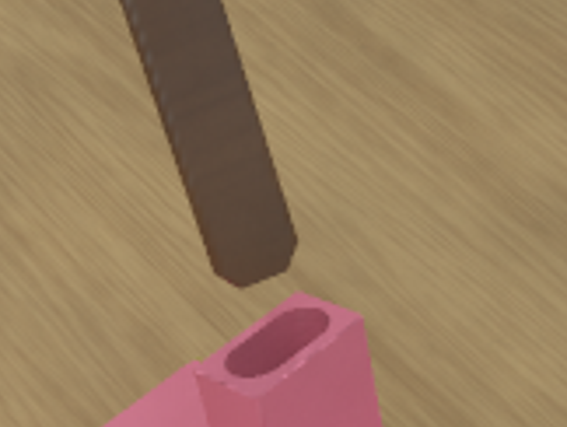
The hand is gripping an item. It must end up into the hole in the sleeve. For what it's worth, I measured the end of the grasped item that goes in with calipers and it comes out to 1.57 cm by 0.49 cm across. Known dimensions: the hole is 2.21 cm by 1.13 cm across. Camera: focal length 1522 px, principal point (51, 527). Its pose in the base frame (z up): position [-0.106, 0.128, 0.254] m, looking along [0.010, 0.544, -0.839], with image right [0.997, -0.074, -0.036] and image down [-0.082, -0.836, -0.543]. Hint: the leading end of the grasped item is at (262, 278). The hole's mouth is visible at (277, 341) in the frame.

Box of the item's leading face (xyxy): [237, 267, 288, 288]
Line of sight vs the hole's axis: 55.6°
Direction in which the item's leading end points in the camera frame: [0.36, 0.84, 0.41]
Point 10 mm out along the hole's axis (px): (266, 295)
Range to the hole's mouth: 27.4 cm
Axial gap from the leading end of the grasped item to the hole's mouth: 10.8 mm
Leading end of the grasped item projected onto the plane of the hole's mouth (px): (274, 328)
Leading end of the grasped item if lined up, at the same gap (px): (265, 291)
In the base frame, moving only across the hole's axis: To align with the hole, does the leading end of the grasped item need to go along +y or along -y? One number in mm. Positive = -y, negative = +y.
4.1
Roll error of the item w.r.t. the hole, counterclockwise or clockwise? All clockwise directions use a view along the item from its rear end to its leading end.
Clockwise
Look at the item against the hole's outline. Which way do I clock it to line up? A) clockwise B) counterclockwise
B
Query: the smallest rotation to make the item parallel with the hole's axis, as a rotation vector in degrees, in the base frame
[13, 5, 2]
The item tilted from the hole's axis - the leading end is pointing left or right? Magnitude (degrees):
5.2° right
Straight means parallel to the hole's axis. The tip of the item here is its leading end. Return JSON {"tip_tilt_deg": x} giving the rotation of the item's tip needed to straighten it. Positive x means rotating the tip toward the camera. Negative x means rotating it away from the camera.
{"tip_tilt_deg": -13.5}
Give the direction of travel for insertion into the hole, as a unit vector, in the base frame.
[0.22, -0.29, -0.93]
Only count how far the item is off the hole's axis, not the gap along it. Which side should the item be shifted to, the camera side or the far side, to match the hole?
The camera side, 4.3 mm.
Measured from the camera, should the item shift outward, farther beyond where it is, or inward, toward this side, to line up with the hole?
Inward
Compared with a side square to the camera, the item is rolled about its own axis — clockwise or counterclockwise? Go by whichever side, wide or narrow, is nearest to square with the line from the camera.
Counterclockwise
